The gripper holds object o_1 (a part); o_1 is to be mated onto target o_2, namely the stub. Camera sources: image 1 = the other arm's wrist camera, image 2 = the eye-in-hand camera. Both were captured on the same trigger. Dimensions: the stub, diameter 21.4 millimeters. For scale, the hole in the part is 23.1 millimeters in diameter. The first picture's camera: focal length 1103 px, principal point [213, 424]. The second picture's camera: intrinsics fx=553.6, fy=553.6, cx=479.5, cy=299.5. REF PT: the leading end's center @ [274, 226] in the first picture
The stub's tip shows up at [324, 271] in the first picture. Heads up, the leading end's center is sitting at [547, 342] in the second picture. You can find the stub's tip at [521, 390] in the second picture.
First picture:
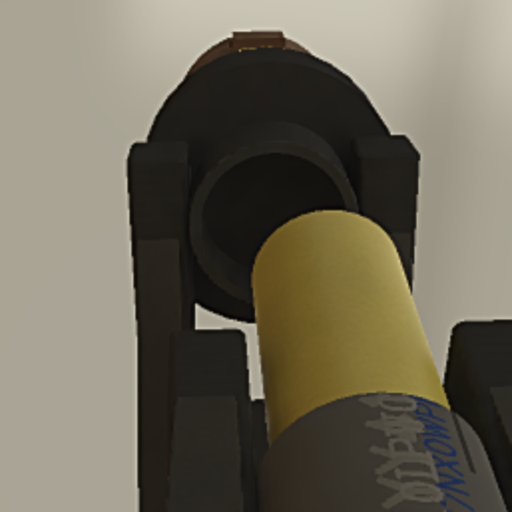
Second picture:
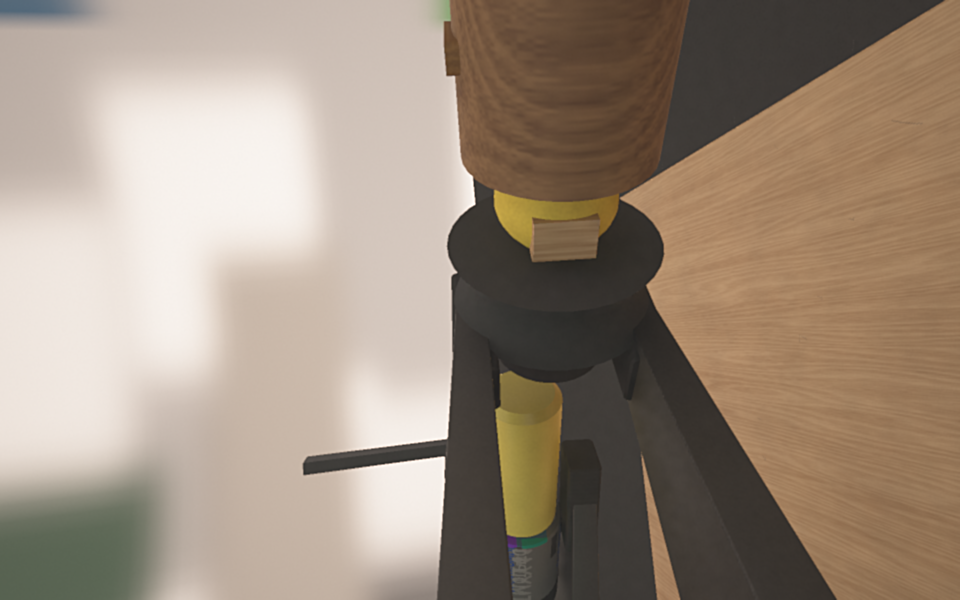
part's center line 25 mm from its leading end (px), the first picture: [267, 185]
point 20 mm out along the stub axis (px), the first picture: [311, 211]
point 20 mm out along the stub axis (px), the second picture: [522, 328]
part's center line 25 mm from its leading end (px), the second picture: [552, 262]
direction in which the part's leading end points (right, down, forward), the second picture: [0.04, 0.75, 0.66]
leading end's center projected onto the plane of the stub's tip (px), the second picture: [545, 390]
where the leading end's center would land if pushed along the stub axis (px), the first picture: [281, 274]
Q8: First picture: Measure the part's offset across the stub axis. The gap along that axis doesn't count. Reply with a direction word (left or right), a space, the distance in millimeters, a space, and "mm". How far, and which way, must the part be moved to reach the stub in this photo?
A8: right 6 mm
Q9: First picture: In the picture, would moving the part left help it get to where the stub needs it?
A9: No
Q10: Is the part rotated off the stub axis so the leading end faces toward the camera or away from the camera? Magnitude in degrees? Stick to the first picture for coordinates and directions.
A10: toward, 9°
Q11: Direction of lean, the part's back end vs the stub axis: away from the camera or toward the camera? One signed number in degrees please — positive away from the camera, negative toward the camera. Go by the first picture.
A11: 9
